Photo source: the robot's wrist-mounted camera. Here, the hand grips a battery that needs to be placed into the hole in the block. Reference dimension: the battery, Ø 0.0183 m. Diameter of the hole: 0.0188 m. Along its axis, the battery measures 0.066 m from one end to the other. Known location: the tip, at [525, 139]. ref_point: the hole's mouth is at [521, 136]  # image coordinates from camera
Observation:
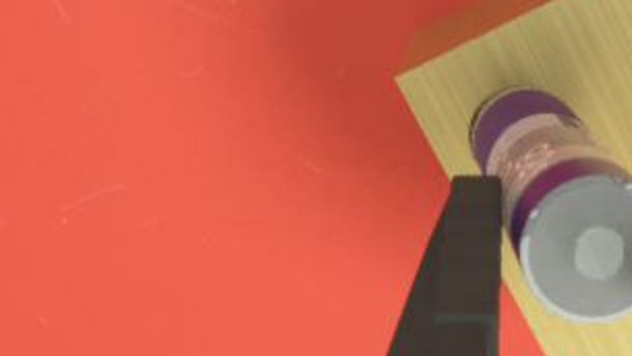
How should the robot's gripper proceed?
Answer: Swing the battery's rear end 7° to the left and 5° further from the camera, pivoting on its tip. Shift the battery 0.7 mm to the left and 1.0 mm further from the camera. Then push it straight in.
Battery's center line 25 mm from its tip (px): [547, 173]
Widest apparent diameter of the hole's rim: 107 px
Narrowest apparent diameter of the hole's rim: 102 px
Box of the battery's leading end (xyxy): [472, 87, 578, 191]
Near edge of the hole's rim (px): [520, 84]
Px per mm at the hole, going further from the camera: 5.5
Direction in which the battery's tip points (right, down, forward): [-0.12, -0.23, 0.96]
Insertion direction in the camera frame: [0.00, -0.32, 0.95]
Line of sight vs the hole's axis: 17°
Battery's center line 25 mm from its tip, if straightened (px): [527, 188]
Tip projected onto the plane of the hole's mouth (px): [525, 130]
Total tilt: 9°
